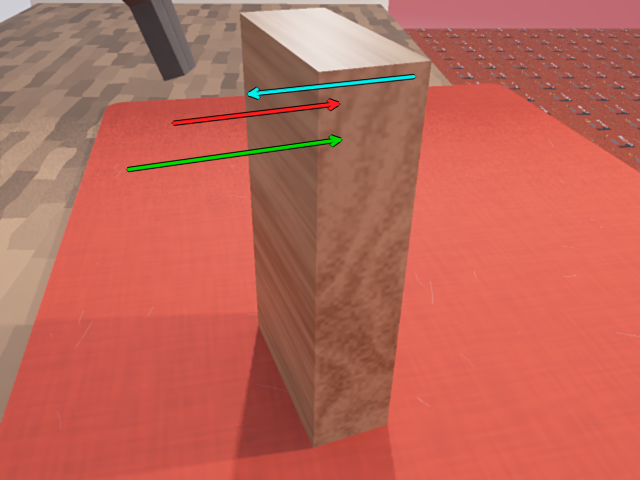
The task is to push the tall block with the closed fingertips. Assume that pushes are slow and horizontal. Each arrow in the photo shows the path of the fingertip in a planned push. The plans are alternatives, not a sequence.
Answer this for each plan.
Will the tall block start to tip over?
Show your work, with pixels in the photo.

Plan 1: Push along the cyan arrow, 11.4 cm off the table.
Center of mass: (318, 232)
Path: (413, 76) to (249, 94)
The push is 11.4 cm up, and the edge of the base is 1.4 cm past the center of mass.
Tipping takes table friction over about 0.1, and most tables have more.
Answer: Yes

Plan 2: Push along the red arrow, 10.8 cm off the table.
Center of mass: (318, 232)
Path: (174, 123) to (337, 103)
The push is 10.8 cm up, and the edge of the base is 1.4 cm past the center of mass.
Tipping takes table friction over about 0.1, and most tables have more.
Answer: Yes
